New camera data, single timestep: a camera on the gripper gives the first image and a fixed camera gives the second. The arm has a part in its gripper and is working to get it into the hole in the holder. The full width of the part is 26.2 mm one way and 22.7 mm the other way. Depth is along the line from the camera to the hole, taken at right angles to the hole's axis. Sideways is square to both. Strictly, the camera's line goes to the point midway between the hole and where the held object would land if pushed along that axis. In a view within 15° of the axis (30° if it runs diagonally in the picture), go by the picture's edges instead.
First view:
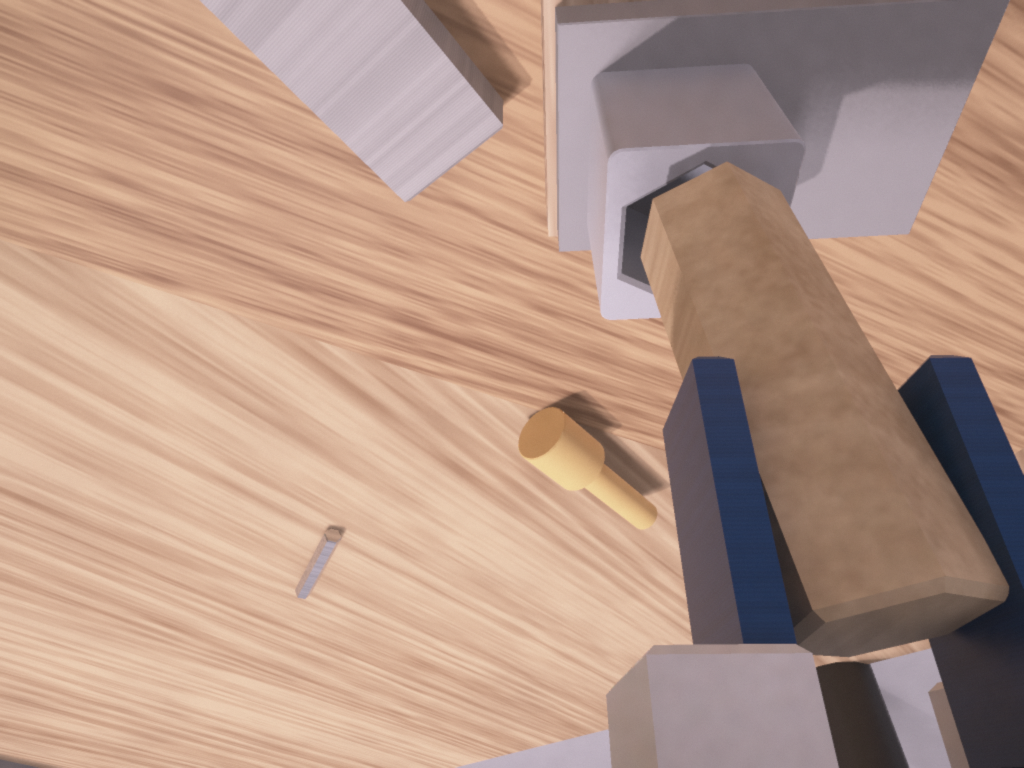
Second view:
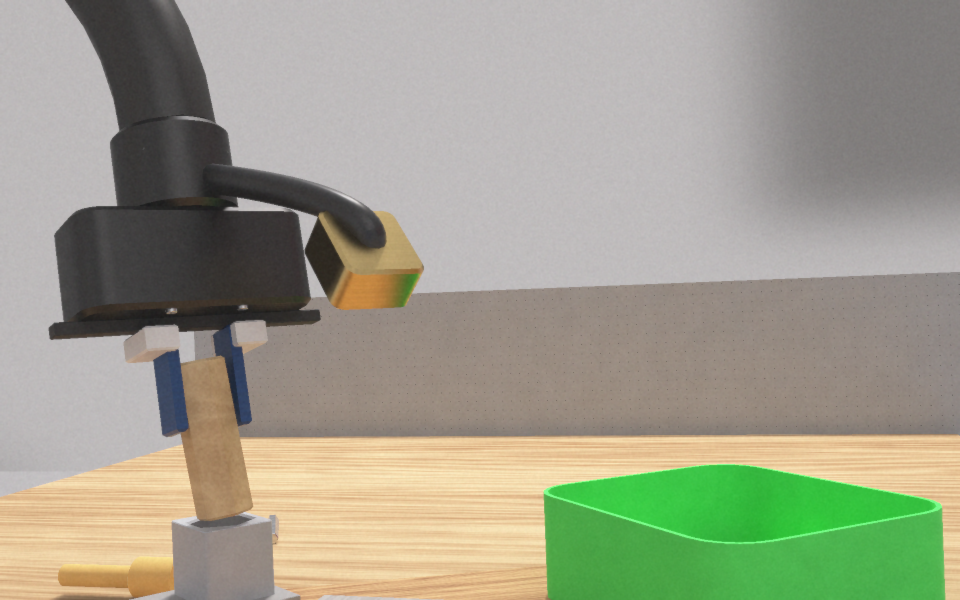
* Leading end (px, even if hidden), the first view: (706, 220)
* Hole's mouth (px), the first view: (693, 240)
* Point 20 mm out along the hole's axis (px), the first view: (716, 306)
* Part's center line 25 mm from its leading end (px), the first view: (751, 321)
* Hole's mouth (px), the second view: (221, 520)
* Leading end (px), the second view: (225, 514)
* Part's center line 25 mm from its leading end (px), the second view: (215, 462)
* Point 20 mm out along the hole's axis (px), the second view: (219, 477)
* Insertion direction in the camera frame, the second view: [0.04, 1.00, 0.01]
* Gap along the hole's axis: 3.5 mm
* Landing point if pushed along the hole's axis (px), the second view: (226, 522)
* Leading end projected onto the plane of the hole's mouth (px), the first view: (702, 210)
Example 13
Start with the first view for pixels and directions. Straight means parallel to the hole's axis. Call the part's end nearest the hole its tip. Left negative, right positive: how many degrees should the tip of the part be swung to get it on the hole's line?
2°
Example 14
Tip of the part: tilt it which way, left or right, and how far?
2° to the right
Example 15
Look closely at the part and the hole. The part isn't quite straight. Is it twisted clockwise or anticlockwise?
clockwise
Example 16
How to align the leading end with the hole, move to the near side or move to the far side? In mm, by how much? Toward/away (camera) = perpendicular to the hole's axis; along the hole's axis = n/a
Far side, 5.6 mm
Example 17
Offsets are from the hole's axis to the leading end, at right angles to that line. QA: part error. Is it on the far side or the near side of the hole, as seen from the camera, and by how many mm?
Near side, 5.6 mm
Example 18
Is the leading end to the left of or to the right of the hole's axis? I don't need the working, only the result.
Right
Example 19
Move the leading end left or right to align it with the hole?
Left
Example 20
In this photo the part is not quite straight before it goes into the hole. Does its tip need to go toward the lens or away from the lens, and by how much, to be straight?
Away from the lens, 9°
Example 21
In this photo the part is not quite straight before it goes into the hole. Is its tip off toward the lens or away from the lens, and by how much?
Toward the lens, 9°
